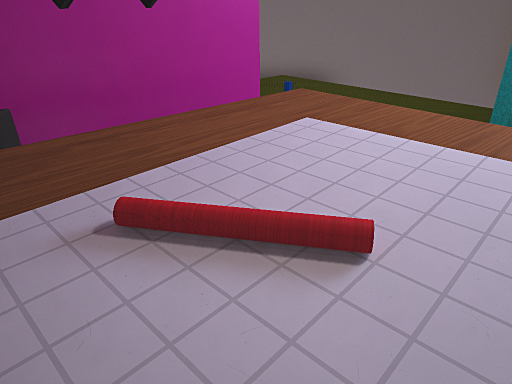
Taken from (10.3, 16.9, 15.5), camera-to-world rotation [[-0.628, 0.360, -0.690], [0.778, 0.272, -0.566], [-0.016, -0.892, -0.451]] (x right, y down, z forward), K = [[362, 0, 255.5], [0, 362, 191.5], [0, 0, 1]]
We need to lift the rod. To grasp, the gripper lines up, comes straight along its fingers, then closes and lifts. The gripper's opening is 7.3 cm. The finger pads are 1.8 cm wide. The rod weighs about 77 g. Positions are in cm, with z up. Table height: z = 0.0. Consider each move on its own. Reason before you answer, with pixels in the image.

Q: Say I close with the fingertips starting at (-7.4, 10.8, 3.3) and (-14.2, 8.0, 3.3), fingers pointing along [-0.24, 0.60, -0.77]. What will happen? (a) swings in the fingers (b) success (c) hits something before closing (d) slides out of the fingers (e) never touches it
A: Open fingertips: (367, 241) and (370, 188)
Their height above the table: 3.3 cm
Way in: clear.
Between the pads: nothing. They close 0.5 cm short of it.
Answer: e

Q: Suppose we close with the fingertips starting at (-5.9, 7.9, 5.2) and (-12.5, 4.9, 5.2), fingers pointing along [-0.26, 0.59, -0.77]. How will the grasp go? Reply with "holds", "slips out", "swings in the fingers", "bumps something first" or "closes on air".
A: Open fingertips: (312, 209) and (324, 162)
Their height above the table: 5.2 cm
Way in: clear.
Between the pads: nothing. They close 2.9 cm short of it.
Answer: closes on air

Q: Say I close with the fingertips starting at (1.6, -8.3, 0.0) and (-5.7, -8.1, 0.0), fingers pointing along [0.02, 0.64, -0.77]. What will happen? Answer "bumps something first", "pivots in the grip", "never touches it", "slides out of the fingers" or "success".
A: Open fingertips: (70, 243) and (152, 206)
Their height above the table: 0.0 cm
Way in: a finger hits the table at (57, 242).
Answer: bumps something first
